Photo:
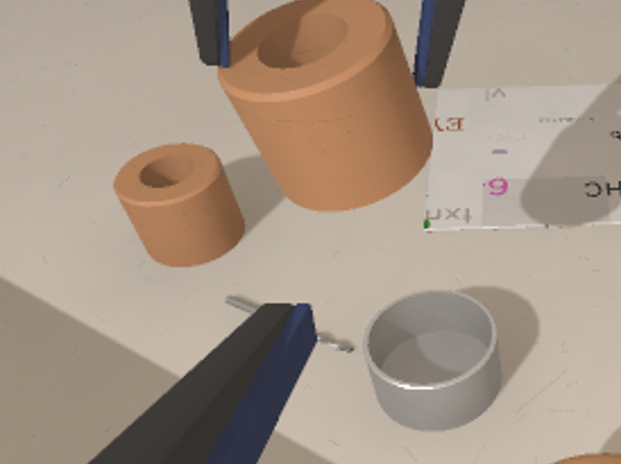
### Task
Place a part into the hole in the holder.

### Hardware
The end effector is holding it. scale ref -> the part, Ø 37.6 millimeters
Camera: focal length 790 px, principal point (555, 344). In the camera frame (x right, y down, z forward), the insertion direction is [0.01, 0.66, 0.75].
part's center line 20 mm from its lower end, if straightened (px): (337, 78)
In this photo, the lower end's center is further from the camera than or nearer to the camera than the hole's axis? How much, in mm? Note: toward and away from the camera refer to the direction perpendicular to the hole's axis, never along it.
nearer, 4.9 mm
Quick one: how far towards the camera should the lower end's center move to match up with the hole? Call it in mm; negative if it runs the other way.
-4.9
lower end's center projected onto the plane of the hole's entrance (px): (403, 353)
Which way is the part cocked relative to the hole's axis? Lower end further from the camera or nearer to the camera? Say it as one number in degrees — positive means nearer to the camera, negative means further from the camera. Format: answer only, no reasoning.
-1
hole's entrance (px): (430, 335)
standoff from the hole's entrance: 71.7 mm
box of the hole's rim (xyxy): [368, 291, 492, 384]
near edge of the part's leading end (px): (366, 205)
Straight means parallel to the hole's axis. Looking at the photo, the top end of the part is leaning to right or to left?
left
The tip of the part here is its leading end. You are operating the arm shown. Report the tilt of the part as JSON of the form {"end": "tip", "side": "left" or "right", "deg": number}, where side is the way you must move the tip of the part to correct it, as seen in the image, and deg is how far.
{"end": "tip", "side": "left", "deg": 9}
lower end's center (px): (355, 155)
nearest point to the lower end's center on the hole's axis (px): (390, 137)
